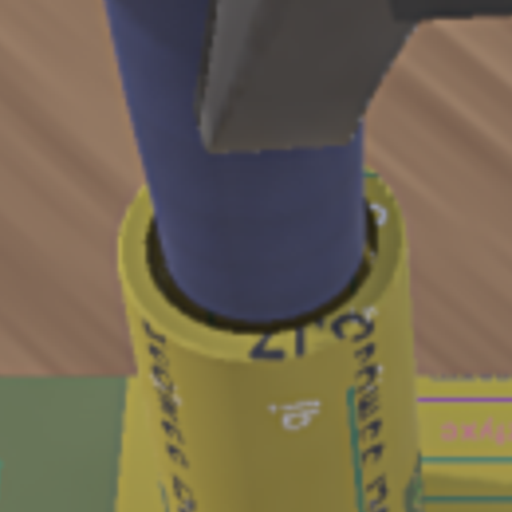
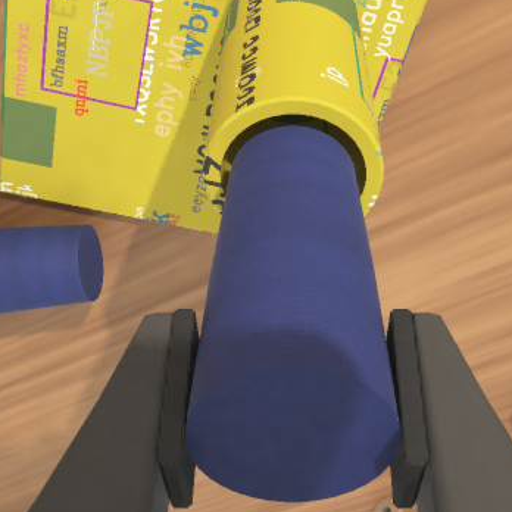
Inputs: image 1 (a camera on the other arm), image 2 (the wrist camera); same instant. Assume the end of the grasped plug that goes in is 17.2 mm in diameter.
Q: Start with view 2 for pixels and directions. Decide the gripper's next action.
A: It's lined up and straight, so push it straight in.
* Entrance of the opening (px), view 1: (261, 241)
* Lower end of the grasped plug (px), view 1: (264, 240)
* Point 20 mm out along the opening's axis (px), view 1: (239, 68)
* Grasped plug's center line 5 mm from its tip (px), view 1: (259, 199)
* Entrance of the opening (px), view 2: (293, 177)
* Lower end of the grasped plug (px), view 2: (292, 179)
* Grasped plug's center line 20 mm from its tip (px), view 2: (292, 292)
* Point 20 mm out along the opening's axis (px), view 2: (293, 290)
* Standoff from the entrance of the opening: 0.2 mm
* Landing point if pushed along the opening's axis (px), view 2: (292, 178)
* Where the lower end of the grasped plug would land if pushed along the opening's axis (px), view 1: (264, 241)
